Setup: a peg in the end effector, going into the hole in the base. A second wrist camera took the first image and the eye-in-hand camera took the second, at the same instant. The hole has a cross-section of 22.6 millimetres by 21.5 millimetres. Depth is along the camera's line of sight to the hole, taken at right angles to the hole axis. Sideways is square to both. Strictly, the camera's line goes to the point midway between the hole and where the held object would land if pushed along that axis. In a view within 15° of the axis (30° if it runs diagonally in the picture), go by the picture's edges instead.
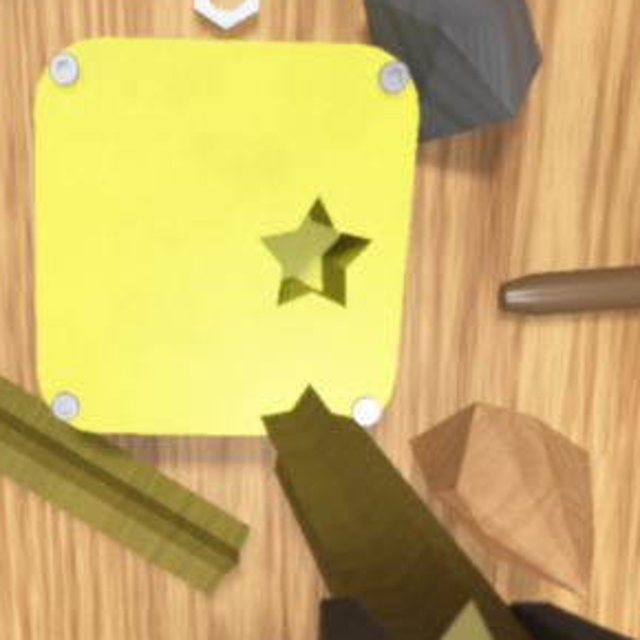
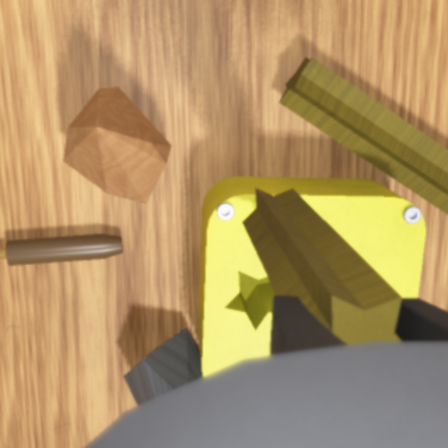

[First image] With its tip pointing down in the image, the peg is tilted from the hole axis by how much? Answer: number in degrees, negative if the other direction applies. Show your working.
Tip at [305, 431]
50 mm back along its center line: [358, 517]
If it were straight, that would be at [356, 510]
The difference has a component of 7.3 px down in the image
At about 6.33 px/mm, that's 7.3 / 6.33 = 1.2 mm
Its back end leans asin(1.2 / 50) = 1° that way, so its tip points up in the image
Final answer: -1
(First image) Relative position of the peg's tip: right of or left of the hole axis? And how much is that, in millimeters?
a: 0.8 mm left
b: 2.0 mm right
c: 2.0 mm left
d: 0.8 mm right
c
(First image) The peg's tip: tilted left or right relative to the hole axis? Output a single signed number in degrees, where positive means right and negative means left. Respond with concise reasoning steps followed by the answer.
Tip at [305, 431]
50 mm back along its center line: [358, 517]
If it were straight, that would be at [356, 510]
The difference has a component of 2.6 px right
At about 6.6 px/mm, that's 2.6 / 6.6 = 0.4 mm
Its back end leans asin(0.4 / 50) = 0° that way
Final answer: 0
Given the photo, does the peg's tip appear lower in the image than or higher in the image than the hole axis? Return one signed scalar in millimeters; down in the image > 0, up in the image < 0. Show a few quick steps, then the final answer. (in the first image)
Tip at [305, 431], hole at [314, 258]
Gap along the axis ≈ 11.0 mm
Pushed straight in, it lands at [297, 418]
Its miss has a component of 160.8 px down in the image
Scale that way ≈ 5.08 px/mm
Offset = 160.8 / 5.08 = 31.7 mm
Final answer: 31.7
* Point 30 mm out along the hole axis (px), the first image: [343, 274]
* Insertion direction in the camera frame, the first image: [-0.02, -0.32, 0.95]
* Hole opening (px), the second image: [257, 298]
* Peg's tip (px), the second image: [272, 213]
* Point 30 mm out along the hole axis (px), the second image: [271, 333]
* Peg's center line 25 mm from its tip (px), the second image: [285, 232]
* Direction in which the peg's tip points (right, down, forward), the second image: [0.00, -0.26, 0.97]
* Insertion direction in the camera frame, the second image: [-0.01, -0.28, 0.96]
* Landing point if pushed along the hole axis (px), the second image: [267, 205]
